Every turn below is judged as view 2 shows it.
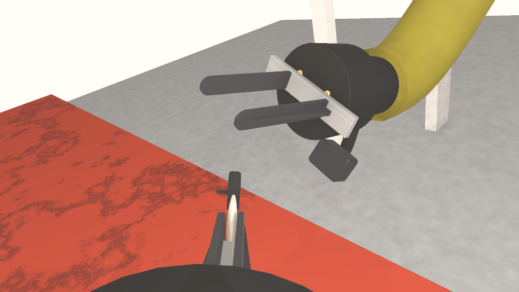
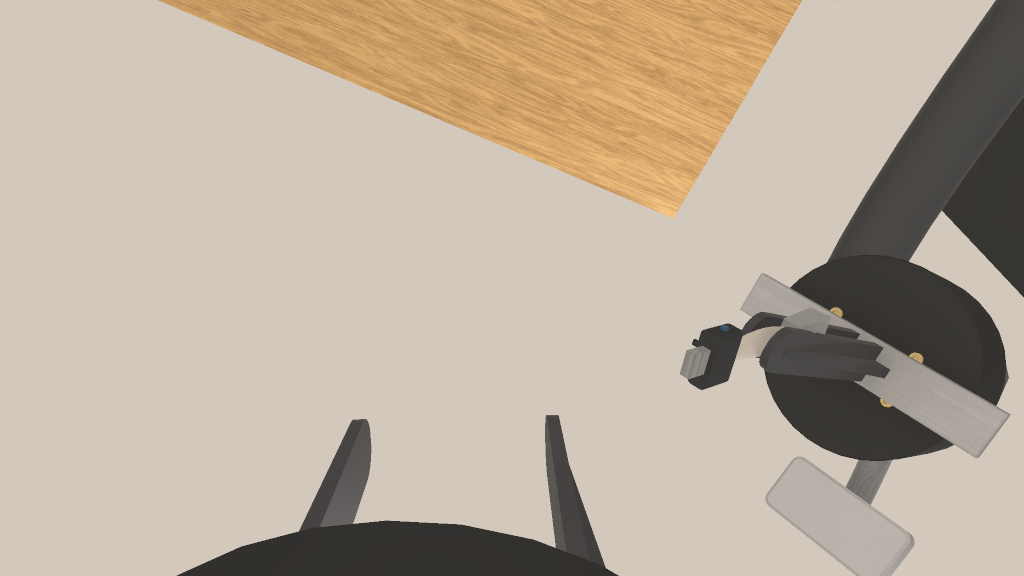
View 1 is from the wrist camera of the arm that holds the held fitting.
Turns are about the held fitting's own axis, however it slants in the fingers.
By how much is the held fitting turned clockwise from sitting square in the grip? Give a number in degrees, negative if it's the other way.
-6
